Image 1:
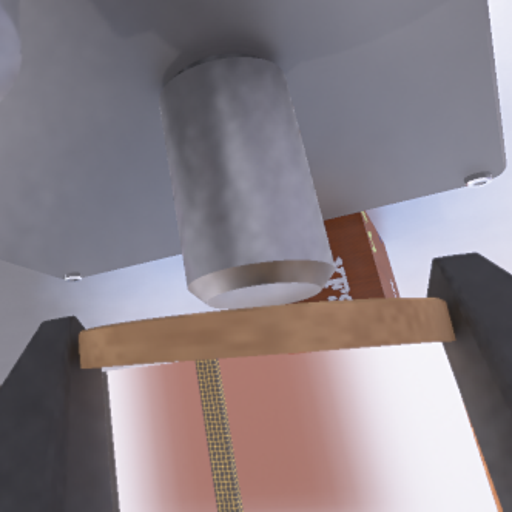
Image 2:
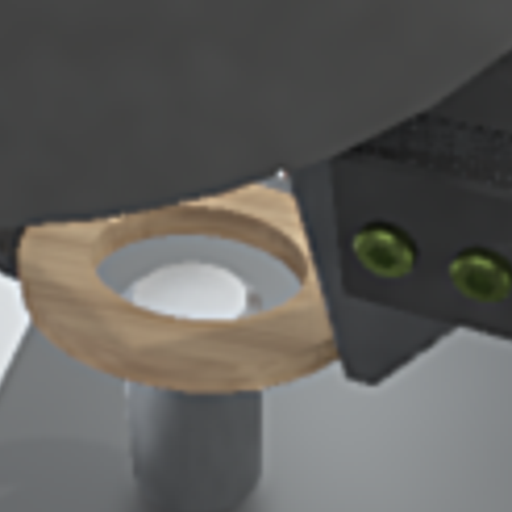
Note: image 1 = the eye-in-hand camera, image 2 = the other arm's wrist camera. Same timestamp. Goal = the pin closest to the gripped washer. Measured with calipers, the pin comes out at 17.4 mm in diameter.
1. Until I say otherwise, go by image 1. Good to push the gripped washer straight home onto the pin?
No. Swing the gripped washer's rear end 7 degrees closer to the camera, pivoting on its leading end. Then push it straight on.
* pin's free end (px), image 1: (262, 297)
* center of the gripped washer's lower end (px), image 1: (249, 319)
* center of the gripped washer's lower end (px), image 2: (198, 289)
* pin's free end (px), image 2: (190, 296)
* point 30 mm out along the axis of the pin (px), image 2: (178, 60)
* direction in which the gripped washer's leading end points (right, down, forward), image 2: [-0.13, 0.77, 0.63]
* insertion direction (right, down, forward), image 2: [-0.05, 0.71, 0.70]
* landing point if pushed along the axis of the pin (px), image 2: (199, 306)
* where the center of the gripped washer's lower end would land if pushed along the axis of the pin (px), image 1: (245, 297)
